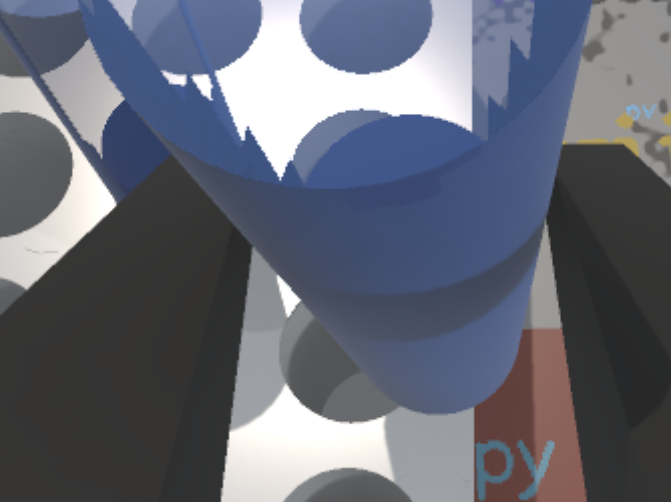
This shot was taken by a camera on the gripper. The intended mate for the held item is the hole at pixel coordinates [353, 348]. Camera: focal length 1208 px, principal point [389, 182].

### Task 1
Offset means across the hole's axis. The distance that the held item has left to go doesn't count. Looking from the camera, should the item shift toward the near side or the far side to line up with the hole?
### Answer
Far side

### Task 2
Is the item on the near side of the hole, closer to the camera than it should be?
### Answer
Yes

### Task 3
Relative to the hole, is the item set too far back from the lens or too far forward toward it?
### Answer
Too far forward toward the lens, 5.6 mm.

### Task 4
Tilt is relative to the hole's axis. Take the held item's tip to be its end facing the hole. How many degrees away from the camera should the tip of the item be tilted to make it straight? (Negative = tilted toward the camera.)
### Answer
-8.6°

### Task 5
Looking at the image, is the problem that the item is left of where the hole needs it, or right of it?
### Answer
It's right of it.

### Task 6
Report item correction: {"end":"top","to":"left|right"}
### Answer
{"end":"top","to":"right"}
